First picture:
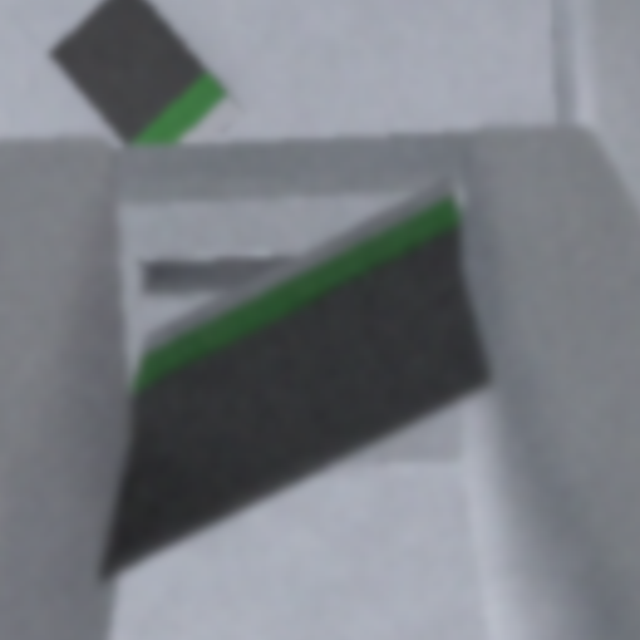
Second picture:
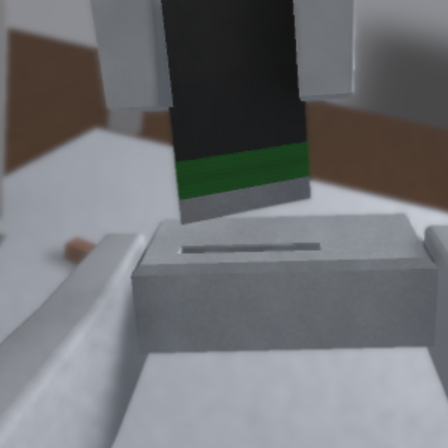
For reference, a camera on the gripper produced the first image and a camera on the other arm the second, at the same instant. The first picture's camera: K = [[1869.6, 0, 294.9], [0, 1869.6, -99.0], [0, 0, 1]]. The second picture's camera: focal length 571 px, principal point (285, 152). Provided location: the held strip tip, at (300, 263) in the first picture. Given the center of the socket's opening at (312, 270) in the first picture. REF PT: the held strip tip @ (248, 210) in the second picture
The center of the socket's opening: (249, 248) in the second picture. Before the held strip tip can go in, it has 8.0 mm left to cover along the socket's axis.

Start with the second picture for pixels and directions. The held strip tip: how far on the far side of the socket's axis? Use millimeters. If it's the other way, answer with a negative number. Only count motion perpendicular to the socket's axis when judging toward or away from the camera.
-2.6

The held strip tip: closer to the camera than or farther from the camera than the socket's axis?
closer

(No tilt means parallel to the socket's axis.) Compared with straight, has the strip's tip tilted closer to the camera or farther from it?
Closer to the camera.

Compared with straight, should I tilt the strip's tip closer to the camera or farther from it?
Farther from the camera.

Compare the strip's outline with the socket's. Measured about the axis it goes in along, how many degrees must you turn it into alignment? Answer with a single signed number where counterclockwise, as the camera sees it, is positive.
-24.8 degrees

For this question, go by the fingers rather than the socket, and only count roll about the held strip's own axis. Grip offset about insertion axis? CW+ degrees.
-26.6°

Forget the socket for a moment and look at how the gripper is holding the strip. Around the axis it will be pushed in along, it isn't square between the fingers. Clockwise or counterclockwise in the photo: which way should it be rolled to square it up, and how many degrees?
clockwise, 26.6 degrees
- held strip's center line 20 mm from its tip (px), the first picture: (296, 373)
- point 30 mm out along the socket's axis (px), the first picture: (289, 410)
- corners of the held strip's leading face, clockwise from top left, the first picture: (145, 333), (448, 177), (457, 192), (154, 348)
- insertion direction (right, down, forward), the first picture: [0.05, -0.05, 1.00]
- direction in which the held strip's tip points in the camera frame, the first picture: [0.01, -0.11, 0.99]
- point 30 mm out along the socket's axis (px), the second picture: (241, 74)
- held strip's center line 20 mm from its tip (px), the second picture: (239, 88)
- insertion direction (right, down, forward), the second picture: [0.03, 0.96, 0.28]
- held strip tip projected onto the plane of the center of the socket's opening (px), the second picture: (250, 254)
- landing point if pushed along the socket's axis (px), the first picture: (305, 235)

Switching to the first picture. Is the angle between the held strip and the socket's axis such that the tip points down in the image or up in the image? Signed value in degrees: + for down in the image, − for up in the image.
-3.1

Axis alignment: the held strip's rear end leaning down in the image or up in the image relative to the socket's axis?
down
